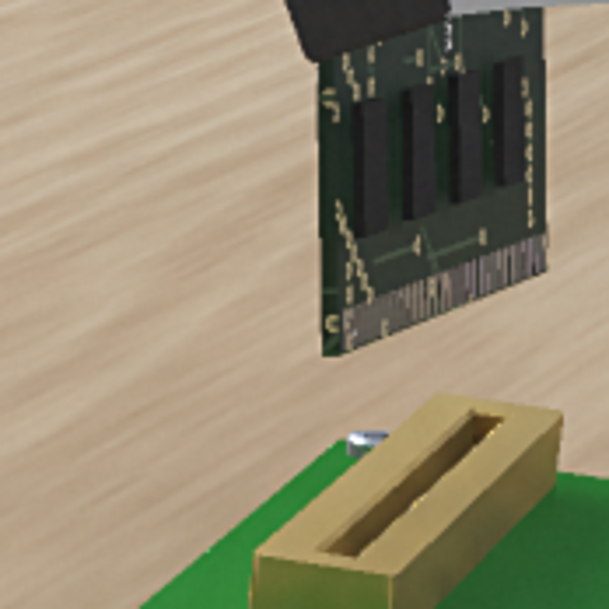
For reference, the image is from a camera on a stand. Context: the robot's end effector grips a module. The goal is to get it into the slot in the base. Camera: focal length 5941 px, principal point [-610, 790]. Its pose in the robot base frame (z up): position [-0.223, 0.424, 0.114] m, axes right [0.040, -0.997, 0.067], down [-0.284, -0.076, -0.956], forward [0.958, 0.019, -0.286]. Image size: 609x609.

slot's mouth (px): [418, 478]
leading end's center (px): [440, 312]
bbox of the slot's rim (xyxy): [319, 408, 507, 556]
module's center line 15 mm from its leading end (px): [437, 150]
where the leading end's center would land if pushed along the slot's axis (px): [427, 421]

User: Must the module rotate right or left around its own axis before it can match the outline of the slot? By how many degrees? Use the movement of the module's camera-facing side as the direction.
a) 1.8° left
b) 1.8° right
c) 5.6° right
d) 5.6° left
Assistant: c

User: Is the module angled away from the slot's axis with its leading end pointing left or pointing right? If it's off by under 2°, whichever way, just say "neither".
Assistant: right

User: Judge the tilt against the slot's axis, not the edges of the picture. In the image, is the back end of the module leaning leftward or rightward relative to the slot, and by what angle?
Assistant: Leftward, 7.5°

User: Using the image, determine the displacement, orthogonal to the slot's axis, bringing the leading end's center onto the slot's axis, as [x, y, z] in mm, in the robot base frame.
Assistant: [-23.8, 3.8, 0.0]

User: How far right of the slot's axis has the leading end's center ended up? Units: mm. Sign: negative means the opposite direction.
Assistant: +0.2

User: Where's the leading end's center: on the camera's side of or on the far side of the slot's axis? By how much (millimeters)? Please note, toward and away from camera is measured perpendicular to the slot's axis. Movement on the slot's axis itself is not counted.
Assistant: 24.1 mm to the far side

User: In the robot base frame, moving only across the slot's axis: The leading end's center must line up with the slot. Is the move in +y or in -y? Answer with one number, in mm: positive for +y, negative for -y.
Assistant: +3.8

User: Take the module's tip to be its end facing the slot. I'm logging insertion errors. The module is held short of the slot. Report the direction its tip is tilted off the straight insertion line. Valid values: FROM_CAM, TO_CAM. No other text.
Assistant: TO_CAM

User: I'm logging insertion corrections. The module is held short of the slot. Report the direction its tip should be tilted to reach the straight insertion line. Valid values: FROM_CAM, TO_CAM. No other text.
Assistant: FROM_CAM

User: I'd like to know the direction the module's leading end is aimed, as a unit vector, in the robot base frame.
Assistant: [-0.09, -0.12, -0.99]
